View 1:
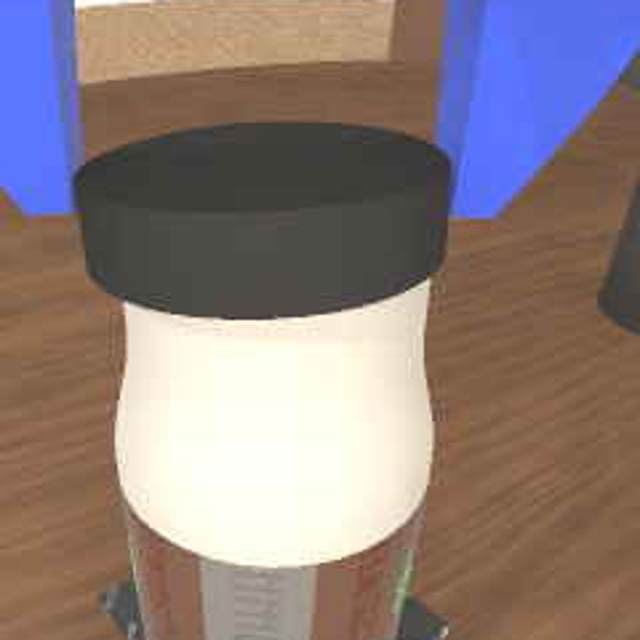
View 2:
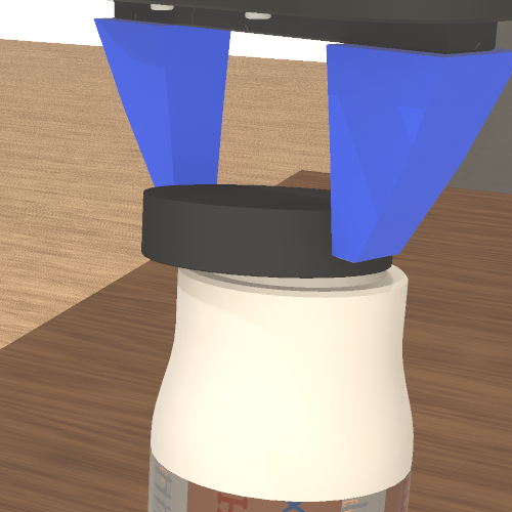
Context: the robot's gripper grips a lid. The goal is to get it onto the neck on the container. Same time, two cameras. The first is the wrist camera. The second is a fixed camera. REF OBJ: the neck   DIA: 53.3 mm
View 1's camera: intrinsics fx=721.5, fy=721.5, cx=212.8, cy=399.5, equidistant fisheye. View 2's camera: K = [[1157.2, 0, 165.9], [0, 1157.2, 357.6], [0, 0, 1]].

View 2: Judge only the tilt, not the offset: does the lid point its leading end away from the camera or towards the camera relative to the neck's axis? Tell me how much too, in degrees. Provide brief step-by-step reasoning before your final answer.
Leading end at (265, 257)
10 mm back along its center line: (268, 214)
If it were straight, that would be at (268, 214)
The difference has a component of 0.4 px away from the camera
At about 0.69 px/mm, that's 0.4 / 0.69 = 0.6 mm
Its tail end leans asin(0.6 / 10) = 3° that way, so its leading end points towards the camera
Answer: towards, 3°

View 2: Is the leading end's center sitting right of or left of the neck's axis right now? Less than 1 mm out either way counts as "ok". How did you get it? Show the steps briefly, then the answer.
Leading end at (265, 257), neck at (292, 266)
Gap along the axis ≈ 2.3 mm
Pushed straight on, it lands at (265, 267)
Its miss has a component of 27.4 px left
Scale that way ≈ 4.32 px/mm
Offset = 27.4 / 4.32 = 6.3 mm
Answer: left

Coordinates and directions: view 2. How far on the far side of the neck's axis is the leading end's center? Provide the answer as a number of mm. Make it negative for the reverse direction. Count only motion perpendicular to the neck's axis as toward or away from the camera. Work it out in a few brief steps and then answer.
View 2: leading end at (265, 257), neck at (292, 266)
View 1: leading end at (265, 241), neck at (275, 239)
Let g be the gap along the axis, d the offset away from view 2's camera, and s the offset to the right in view 2
s ≈ -6.3 mm
In view 2 it looks 1.7 mm out along the axis: 0.98 g + 0.2 d = 1.7
In view 1 it looks -1.7 mm across the axis (right is positive): -0.81 d + 0.58 s = -1.7
Solving: g = 2.2 mm, d = -2.4 mm
Answer: -2.4

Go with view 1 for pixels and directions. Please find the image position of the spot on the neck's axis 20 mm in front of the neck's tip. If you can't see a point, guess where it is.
(275, 124)

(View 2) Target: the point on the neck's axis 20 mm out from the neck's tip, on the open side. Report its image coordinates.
(298, 180)

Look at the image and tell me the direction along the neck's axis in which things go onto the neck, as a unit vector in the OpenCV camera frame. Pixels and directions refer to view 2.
[-0.04, 0.96, 0.28]

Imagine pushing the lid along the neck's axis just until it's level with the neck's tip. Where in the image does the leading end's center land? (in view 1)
(265, 254)
